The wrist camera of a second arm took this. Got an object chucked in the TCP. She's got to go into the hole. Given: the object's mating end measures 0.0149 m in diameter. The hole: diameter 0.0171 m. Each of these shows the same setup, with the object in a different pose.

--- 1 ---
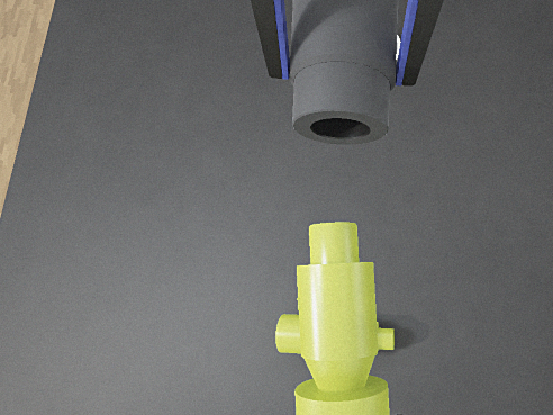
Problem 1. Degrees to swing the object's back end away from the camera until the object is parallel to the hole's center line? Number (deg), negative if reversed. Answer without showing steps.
-1
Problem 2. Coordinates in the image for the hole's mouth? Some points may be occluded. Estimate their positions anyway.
(340, 129)

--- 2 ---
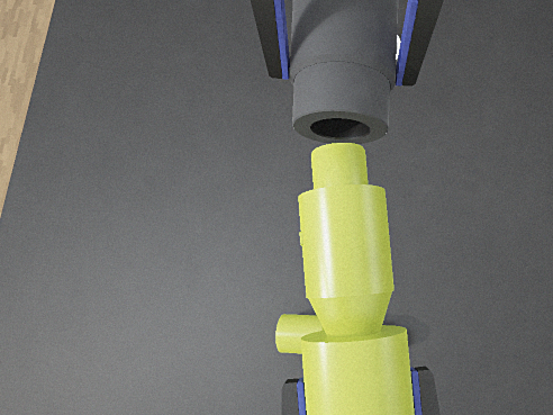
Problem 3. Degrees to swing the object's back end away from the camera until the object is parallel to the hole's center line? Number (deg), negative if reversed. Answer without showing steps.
0
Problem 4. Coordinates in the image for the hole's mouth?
(340, 129)

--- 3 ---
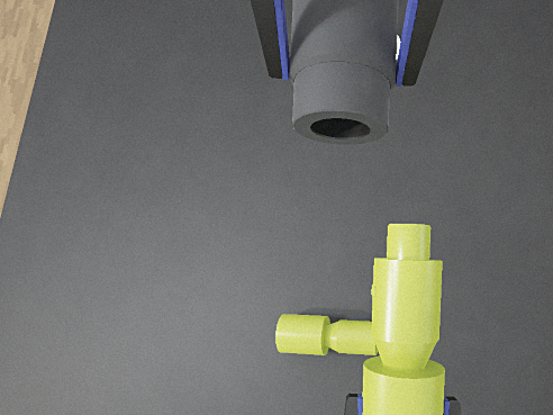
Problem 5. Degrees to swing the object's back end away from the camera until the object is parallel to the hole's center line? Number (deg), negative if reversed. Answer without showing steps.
-4
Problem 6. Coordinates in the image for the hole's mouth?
(340, 129)

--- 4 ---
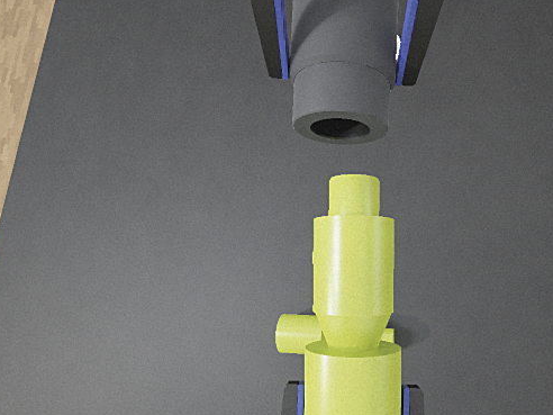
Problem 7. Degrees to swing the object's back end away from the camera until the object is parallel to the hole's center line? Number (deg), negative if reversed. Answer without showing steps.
-1
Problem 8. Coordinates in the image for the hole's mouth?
(340, 129)

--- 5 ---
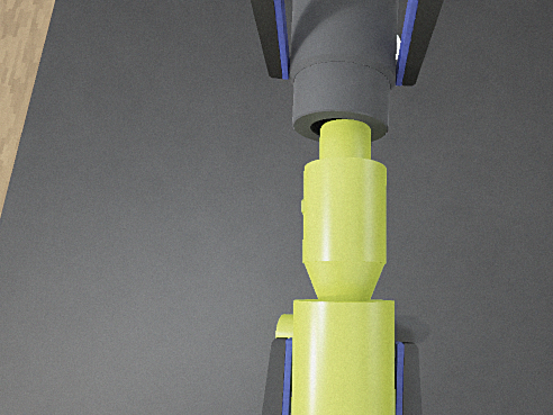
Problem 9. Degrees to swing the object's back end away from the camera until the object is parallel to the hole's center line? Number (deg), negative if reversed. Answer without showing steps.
2
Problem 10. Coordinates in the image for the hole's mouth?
(340, 129)

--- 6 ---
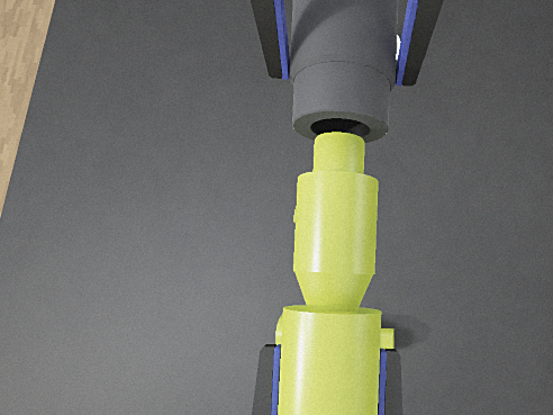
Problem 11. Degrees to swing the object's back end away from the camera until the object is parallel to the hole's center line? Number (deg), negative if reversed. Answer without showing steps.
0
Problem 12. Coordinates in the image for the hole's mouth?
(340, 129)

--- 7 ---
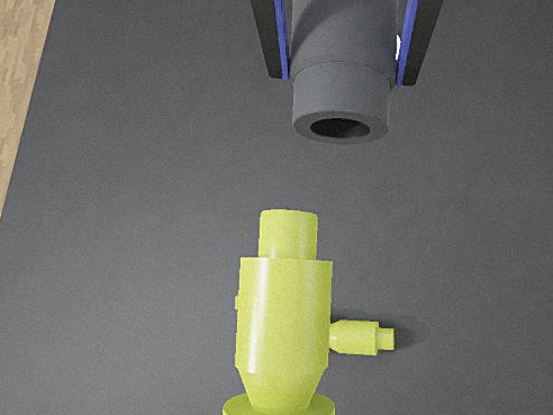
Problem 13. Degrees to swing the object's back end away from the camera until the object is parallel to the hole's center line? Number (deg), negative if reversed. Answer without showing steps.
0
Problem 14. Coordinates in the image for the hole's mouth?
(340, 129)

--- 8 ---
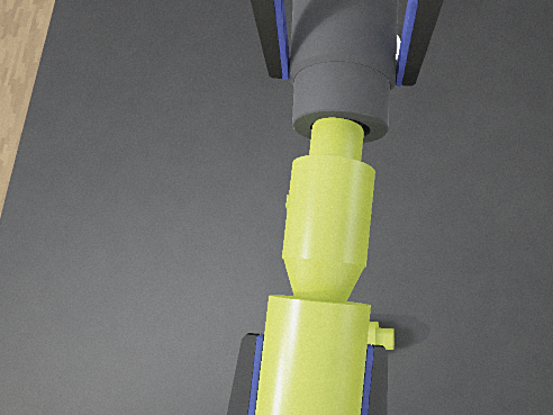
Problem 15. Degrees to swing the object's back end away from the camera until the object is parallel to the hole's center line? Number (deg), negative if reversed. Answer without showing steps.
2
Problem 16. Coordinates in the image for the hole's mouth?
(340, 129)
